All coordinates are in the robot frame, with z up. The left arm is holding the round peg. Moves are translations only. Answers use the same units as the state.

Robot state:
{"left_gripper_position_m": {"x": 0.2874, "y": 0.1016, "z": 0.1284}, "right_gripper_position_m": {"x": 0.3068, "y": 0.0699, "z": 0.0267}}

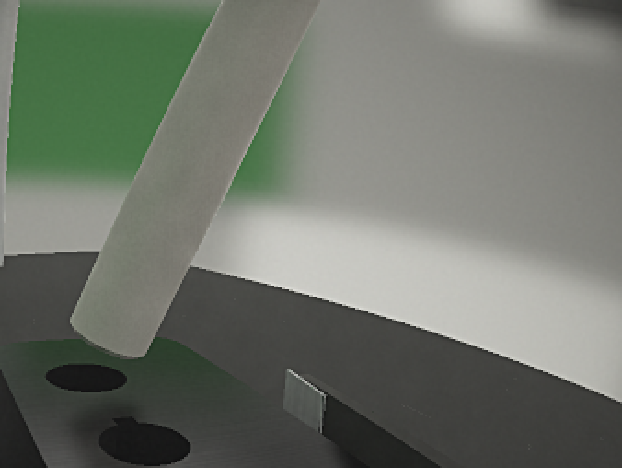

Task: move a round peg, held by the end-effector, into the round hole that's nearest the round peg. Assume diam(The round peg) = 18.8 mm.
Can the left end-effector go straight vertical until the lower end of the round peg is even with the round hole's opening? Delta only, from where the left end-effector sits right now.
{"x": 0.0000, "y": 0.0000, "z": -0.0096}

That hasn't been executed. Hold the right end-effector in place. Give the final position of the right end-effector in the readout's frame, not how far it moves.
{"x": 0.3068, "y": 0.0699, "z": 0.0267}
